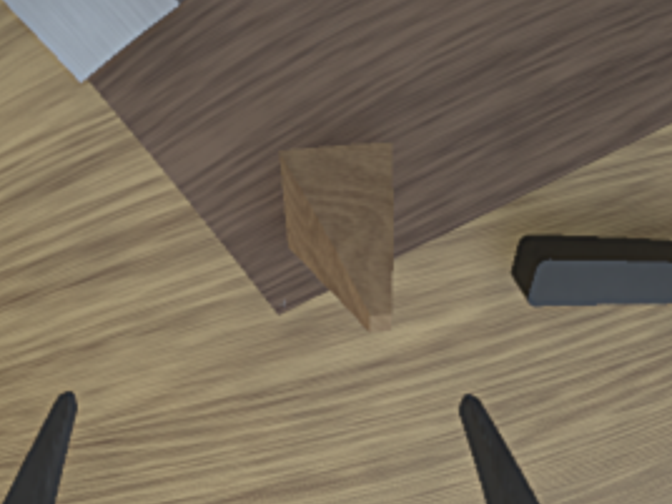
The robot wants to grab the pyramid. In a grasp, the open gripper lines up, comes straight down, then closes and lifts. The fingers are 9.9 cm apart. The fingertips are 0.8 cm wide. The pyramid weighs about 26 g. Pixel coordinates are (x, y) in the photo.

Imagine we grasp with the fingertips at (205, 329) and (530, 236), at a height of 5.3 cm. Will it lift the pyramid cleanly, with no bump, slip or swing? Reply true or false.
true
